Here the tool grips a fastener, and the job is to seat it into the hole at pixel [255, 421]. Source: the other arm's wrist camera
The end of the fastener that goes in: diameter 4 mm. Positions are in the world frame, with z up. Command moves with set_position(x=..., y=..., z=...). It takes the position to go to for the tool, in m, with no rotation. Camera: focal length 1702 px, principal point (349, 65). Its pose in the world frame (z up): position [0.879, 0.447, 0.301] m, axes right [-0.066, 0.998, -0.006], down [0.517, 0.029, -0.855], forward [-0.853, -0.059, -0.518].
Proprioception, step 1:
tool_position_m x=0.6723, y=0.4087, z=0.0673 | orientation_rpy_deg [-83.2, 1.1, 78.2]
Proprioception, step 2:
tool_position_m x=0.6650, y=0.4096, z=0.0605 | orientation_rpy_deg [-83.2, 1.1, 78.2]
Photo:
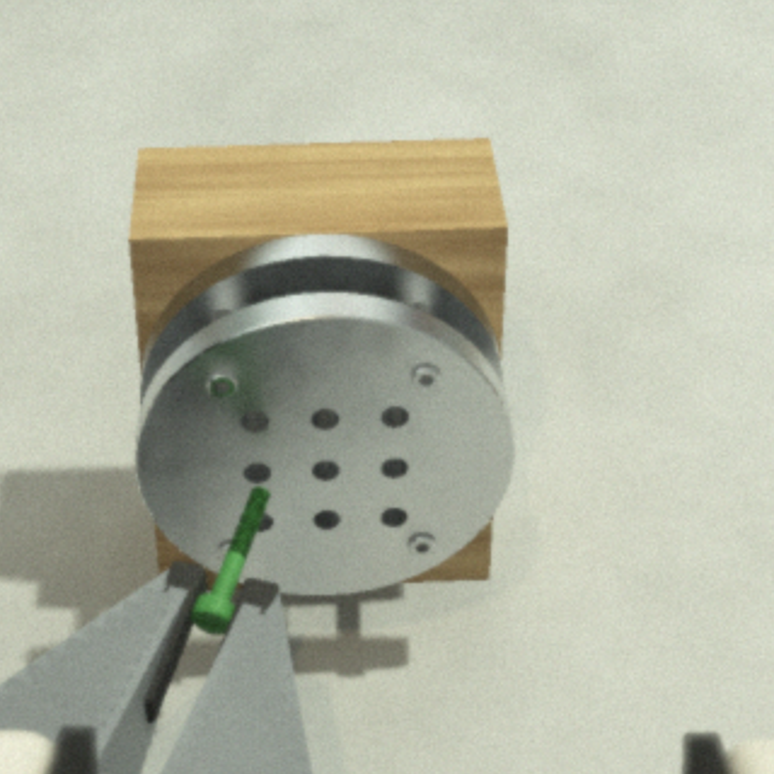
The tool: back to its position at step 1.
set_position(x=0.6723, y=0.4087, z=0.0673)

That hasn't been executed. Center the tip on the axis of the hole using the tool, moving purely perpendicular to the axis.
set_position(x=0.6651, y=0.4087, z=0.0709)

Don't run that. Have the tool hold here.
set_position(x=0.6650, y=0.4096, z=0.0605)
